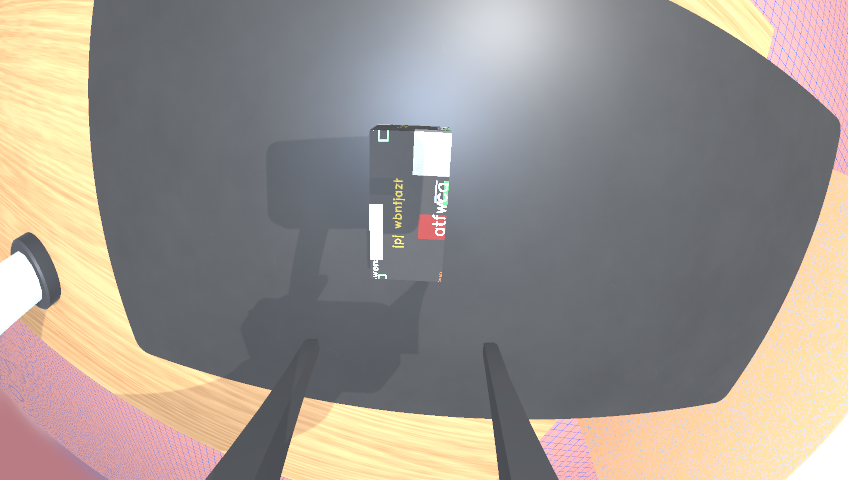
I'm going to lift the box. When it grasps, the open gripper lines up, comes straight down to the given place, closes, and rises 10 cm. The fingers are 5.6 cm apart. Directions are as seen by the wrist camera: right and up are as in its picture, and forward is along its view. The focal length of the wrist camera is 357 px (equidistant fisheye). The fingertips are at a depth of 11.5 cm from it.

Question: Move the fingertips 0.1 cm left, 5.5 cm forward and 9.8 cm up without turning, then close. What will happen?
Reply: The fingers miss it, and close on air.
